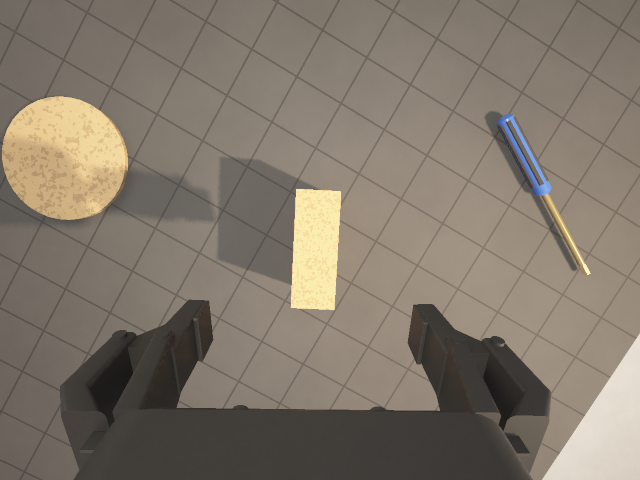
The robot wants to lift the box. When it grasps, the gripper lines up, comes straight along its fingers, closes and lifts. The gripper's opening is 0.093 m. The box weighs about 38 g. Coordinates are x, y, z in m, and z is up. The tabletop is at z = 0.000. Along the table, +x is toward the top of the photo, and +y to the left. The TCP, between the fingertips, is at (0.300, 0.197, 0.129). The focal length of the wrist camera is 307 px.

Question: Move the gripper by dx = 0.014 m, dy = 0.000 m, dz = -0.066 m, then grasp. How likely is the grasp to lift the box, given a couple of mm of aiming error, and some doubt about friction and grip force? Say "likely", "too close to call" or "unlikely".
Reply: too close to call

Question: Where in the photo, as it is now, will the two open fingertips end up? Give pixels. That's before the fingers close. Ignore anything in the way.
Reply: (243, 266) and (380, 269)

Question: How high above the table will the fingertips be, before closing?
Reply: 0.063 m

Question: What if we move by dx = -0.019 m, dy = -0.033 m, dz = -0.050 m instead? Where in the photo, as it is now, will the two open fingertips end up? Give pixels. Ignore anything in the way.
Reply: (290, 322) and (435, 324)
